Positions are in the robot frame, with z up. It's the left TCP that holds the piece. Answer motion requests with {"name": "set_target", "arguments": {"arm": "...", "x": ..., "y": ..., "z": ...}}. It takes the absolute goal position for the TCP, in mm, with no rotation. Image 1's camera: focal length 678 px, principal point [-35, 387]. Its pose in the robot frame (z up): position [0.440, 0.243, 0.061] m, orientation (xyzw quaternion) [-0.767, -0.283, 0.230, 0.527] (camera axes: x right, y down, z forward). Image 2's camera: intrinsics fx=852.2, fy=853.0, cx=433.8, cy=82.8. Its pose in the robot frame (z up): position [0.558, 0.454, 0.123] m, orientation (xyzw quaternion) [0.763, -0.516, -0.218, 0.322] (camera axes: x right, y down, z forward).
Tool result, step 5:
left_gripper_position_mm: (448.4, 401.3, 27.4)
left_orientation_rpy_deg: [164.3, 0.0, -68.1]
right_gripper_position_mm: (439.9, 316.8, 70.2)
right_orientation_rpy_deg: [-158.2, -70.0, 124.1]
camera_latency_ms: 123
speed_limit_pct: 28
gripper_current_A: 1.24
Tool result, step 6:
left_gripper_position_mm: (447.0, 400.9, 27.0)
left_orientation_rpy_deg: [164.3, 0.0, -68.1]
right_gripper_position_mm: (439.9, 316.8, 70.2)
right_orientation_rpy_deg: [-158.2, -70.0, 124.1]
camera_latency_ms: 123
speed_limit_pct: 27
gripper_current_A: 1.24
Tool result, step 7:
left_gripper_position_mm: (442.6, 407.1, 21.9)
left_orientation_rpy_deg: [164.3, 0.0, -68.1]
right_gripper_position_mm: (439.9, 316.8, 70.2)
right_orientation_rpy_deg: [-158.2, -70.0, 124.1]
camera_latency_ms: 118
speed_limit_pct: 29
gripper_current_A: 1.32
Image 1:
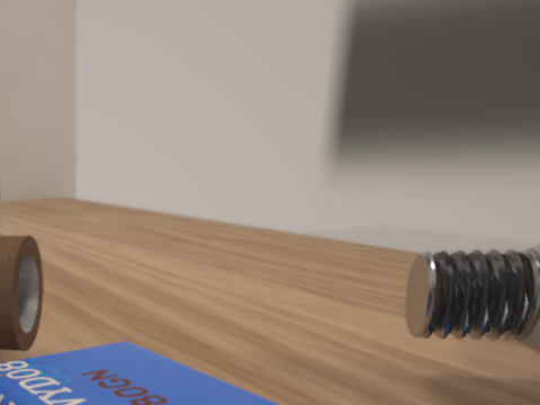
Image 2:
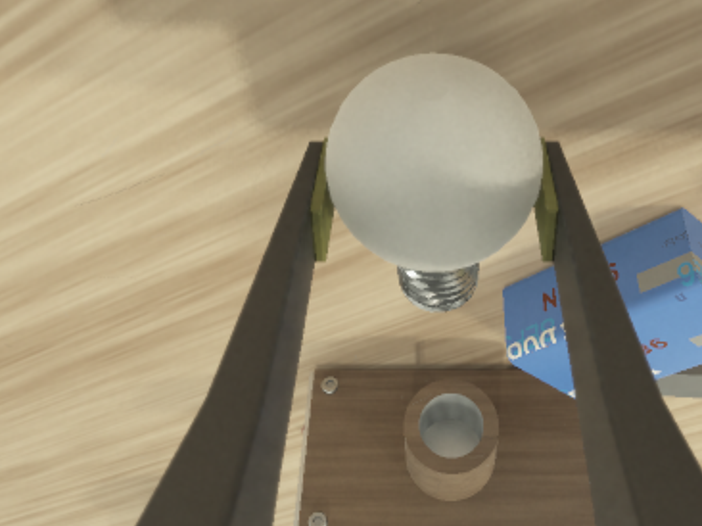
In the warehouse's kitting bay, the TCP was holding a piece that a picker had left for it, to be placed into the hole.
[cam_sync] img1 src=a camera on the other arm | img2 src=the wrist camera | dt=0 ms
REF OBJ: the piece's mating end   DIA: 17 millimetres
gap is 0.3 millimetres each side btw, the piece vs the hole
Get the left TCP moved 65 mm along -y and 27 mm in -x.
{"name": "set_target", "arguments": {"arm": "left", "x": 415.6, "y": 342.1, "z": 21.9}}

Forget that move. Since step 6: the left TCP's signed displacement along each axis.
(-4.4, 6.2, -5.1)
